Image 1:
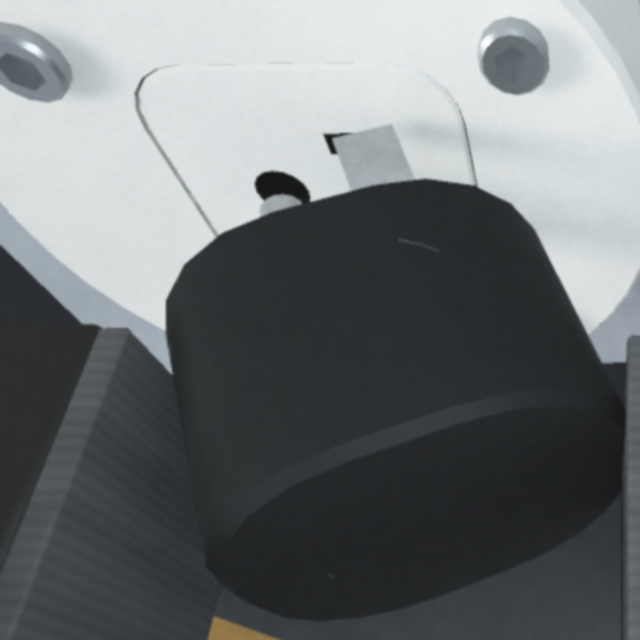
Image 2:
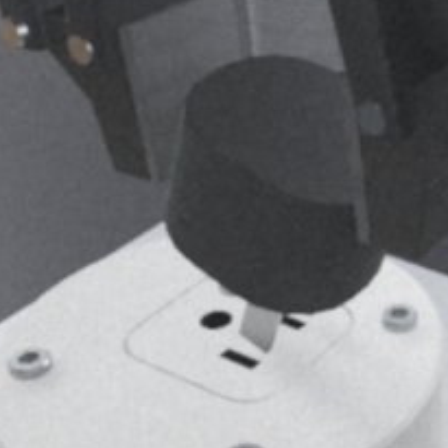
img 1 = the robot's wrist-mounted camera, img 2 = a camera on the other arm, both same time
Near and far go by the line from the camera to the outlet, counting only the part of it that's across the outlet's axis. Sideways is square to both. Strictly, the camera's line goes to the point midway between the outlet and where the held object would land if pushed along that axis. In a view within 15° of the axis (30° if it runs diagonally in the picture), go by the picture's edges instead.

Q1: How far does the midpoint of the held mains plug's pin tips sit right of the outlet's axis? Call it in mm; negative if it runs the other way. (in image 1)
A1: 0.2

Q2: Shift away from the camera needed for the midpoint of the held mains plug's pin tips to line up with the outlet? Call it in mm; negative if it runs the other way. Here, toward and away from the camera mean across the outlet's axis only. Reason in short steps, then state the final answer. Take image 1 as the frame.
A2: Image 1: tip at (335, 195), outlet at (333, 190)
Image 2: tip at (255, 308), outlet at (241, 330)
Let g be the gap along the axis, d the offset away from image 1's camera, and s the offset to the right in image 1
s ≈ 0.2 mm
In image 1 it looks 0.5 mm out along the axis: 0.7 g + 0.71 d = 0.5
In image 2 it looks 3.5 mm out along the axis: 0.8 g - 0.21 d - 0.57 s = 3.5
Solving: g = 3.7 mm, d = -3.0 mm
Answer: 3.0

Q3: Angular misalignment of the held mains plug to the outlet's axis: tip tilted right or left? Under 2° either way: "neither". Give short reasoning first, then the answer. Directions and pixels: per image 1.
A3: Tip at (335, 195)
30 mm back along its center line: (407, 405)
If it were straight, that would be at (295, 427)
The difference has a component of 104.3 px right
At about 11.38 px/mm, that's 104.3 / 11.38 = 9.2 mm
Its back end leans asin(9.2 / 30) = 18° that way, so its tip points left
Answer: left
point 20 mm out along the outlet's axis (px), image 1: (310, 326)
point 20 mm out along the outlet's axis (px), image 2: (229, 237)
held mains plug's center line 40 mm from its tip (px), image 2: (303, 141)
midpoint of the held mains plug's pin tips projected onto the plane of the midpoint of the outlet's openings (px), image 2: (257, 324)
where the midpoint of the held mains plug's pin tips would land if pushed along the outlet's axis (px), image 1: (339, 171)

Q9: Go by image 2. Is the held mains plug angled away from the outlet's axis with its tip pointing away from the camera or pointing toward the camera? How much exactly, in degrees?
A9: away, 14°

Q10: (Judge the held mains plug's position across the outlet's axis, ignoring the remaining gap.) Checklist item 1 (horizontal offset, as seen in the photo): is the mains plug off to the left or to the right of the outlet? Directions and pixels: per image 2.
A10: Right

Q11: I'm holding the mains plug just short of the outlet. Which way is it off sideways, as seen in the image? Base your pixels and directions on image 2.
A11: Right.
